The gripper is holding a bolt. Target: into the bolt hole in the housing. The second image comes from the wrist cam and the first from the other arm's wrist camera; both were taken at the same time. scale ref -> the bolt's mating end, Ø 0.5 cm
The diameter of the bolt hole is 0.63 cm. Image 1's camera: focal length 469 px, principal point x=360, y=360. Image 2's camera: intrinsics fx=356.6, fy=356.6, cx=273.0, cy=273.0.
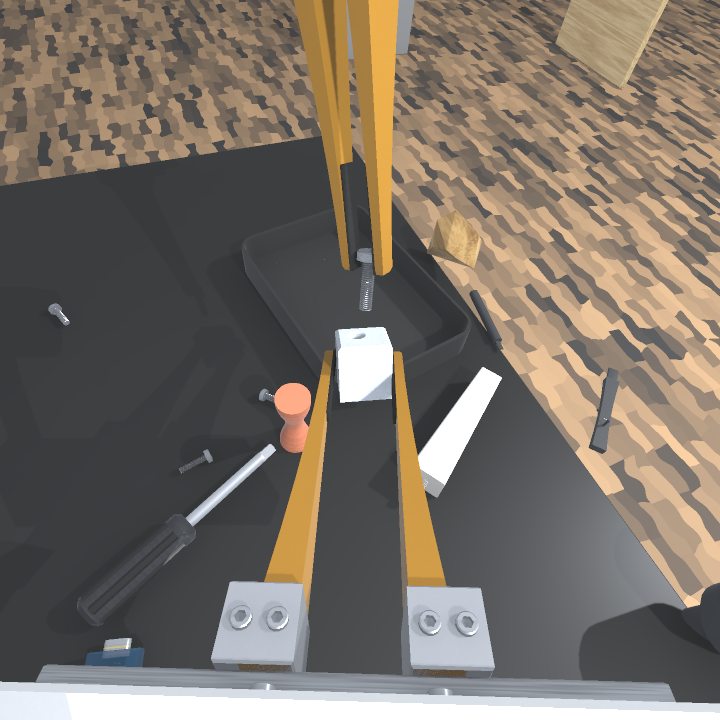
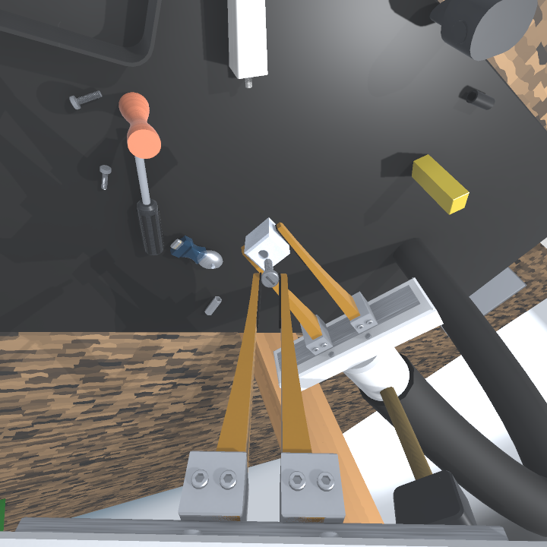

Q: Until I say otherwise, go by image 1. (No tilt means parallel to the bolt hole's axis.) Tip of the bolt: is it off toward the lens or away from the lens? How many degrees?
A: Toward the lens, 3°
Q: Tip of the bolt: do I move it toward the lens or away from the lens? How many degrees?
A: Away from the lens, 3°
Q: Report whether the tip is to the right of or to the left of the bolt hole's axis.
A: right
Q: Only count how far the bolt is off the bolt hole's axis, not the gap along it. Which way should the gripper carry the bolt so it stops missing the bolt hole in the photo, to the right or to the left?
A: It should carry it to the left.
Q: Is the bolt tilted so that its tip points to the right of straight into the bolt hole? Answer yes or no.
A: no
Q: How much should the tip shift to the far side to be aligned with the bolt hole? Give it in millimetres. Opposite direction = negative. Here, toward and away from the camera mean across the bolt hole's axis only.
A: +1
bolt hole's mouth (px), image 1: x=356, y=335
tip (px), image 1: x=365, y=309
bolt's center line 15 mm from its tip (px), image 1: x=368, y=270
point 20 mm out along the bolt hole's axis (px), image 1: x=355, y=287
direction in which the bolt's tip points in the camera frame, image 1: [-0.08, 0.91, 0.42]
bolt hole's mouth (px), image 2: x=262, y=254
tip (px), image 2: x=268, y=262
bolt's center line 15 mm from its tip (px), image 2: x=269, y=273
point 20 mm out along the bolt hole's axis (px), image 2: x=262, y=272
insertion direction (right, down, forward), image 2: [-0.02, -0.55, 0.84]
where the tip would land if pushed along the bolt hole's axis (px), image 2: x=268, y=252
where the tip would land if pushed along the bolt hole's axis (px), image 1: x=365, y=335
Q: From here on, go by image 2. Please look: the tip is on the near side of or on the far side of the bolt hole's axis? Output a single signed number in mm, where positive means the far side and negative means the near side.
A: -2
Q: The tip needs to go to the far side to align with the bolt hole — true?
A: yes
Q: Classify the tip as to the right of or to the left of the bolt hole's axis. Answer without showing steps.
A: right
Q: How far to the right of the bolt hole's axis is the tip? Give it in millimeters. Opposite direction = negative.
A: +3
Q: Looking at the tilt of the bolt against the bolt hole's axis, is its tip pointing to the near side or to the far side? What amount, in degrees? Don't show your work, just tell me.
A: 6° to the far side
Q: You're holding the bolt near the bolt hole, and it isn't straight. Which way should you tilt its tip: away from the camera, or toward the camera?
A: toward
